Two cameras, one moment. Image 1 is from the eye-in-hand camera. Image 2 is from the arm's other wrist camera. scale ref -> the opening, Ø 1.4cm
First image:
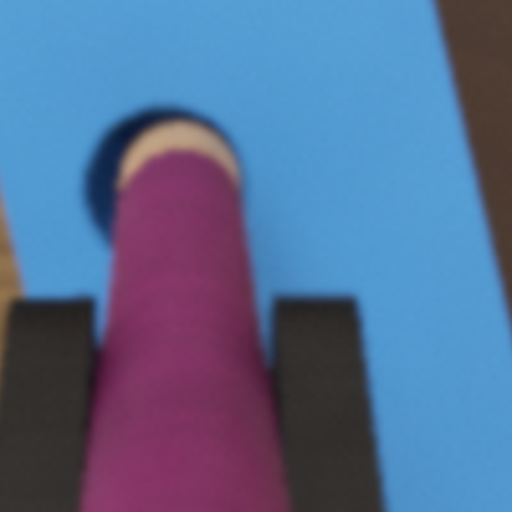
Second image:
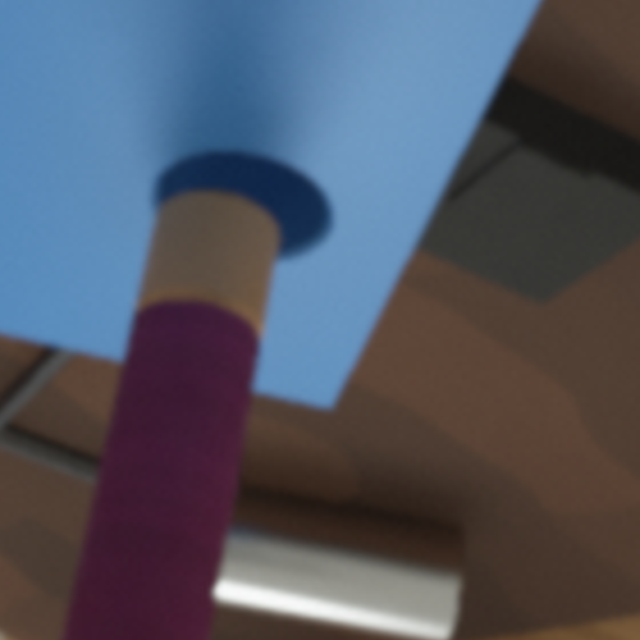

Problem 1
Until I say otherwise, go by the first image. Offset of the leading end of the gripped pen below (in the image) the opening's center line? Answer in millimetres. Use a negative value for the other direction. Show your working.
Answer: Leading end at [180, 179], opening at [165, 189]
Gap along the axis ≈ 1.1 mm
Pushed straight in, it lands at [180, 176]
Its miss has a component of 12.0 px toward the top of the picture
Scale that way ≈ 11.29 px/mm
Offset = 12.0 / 11.29 = 1.1 mm
Answer: -1.1
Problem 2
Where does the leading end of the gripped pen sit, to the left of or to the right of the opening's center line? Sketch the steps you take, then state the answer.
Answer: Leading end at [180, 179], opening at [165, 189]
Gap along the axis ≈ 1.1 mm
Pushed straight in, it lands at [180, 176]
Its miss has a component of 15.2 px right
Scale that way ≈ 11.34 px/mm
Offset = 15.2 / 11.34 = 1.3 mm
Answer: right
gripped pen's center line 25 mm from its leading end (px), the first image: [181, 253]
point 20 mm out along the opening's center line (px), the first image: [163, 246]
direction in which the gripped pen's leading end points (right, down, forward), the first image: [-0.02, -0.02, 1.00]
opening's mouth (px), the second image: [241, 209]
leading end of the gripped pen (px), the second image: [218, 220]
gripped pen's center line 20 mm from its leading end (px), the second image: [175, 436]
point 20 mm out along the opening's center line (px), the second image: [200, 424]
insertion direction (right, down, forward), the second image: [0.19, -0.86, 0.47]
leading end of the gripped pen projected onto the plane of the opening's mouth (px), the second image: [220, 210]
